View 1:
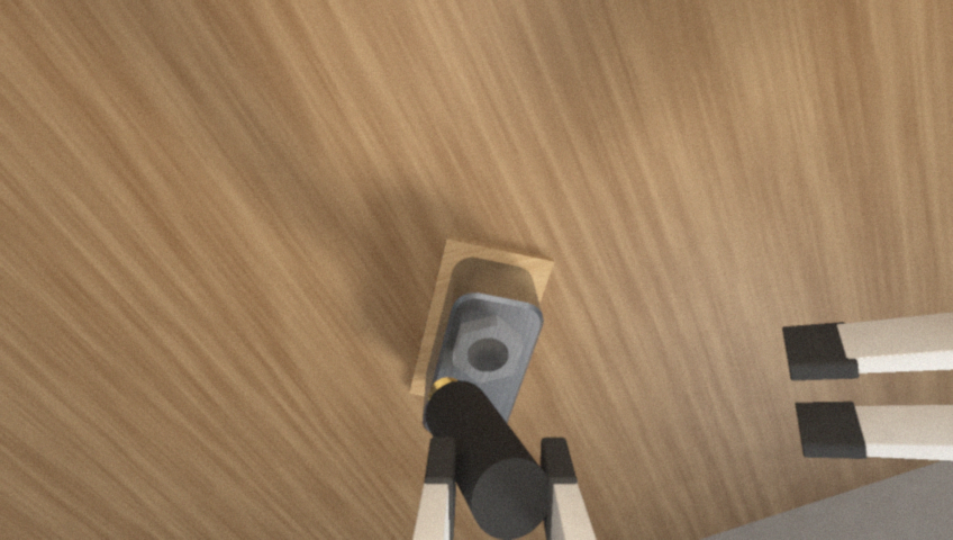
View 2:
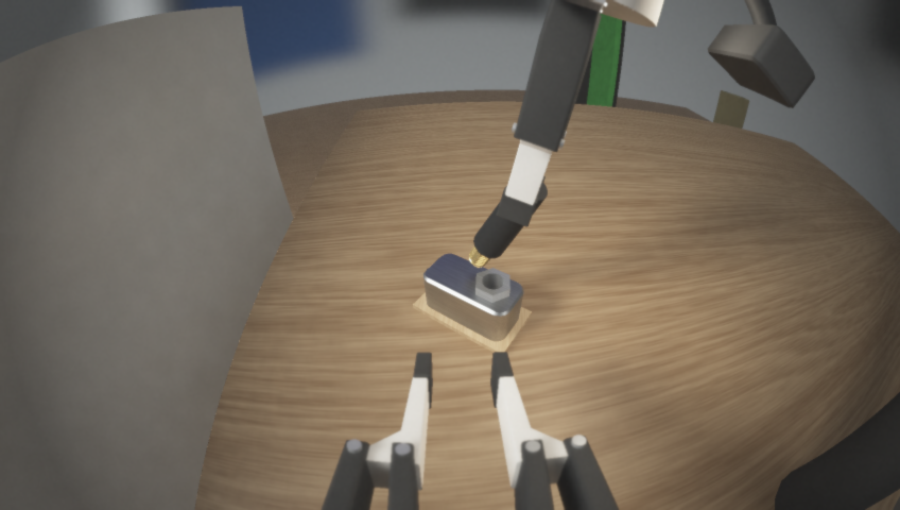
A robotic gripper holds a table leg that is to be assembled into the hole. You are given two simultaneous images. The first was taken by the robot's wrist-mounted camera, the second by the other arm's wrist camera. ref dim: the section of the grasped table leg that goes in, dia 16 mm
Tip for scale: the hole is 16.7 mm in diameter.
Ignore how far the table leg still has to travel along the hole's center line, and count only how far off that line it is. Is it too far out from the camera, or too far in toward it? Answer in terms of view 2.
Too far out from the camera, 20 mm.

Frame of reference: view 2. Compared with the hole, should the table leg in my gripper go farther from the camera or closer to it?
It should go closer to the camera.
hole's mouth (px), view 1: (487,355)

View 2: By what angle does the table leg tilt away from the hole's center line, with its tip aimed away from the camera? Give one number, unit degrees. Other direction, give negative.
+18

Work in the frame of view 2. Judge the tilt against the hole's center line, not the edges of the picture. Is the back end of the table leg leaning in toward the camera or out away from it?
toward

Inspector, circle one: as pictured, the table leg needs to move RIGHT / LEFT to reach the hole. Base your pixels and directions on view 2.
Right

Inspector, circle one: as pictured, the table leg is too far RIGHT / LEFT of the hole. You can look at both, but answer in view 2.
Left
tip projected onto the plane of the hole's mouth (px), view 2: (477,261)
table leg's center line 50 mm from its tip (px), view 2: (504,223)
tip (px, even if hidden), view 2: (477,258)
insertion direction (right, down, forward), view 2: [0.03, 0.77, 0.64]
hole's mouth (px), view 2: (493,281)
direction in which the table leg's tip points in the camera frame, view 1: [-0.23, -0.04, 0.97]
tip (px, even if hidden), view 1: (447,395)
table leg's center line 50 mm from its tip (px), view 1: (474,439)
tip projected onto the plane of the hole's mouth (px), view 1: (447,390)

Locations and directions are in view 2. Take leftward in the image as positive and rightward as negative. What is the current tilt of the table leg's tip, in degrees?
20°

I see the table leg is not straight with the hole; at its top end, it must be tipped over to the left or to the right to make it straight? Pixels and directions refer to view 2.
It must be tipped to the left.

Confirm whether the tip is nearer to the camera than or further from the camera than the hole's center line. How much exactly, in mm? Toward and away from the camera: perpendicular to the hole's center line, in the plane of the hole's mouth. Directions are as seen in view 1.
further, 17 mm

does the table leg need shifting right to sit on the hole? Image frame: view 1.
yes

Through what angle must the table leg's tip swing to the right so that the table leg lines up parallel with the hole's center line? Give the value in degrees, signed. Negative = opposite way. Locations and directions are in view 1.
+12

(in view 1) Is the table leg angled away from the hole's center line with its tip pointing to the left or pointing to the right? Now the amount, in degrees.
left, 12°
